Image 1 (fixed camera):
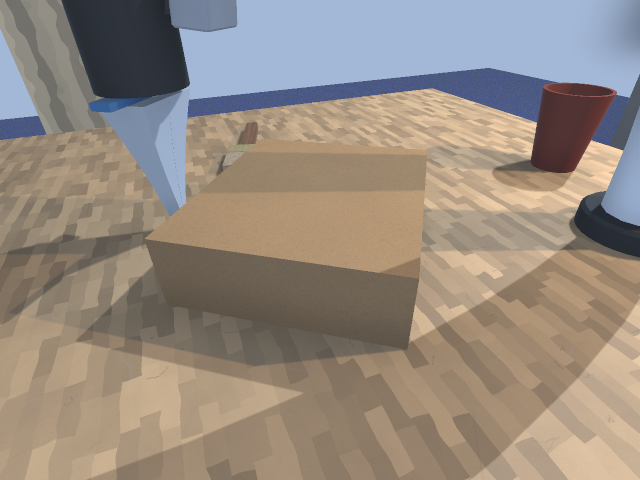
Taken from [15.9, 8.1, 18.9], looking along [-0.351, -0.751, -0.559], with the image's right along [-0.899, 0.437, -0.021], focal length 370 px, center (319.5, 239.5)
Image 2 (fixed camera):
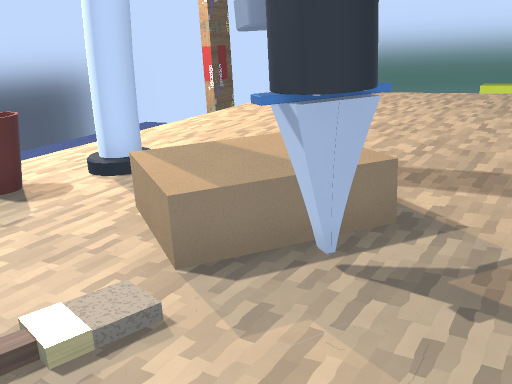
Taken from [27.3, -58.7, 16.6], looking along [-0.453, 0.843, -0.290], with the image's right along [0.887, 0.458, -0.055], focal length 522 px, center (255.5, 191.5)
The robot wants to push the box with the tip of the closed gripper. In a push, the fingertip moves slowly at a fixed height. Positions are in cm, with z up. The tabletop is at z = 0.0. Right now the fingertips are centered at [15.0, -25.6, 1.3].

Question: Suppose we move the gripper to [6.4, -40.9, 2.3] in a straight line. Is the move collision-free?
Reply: Yes.
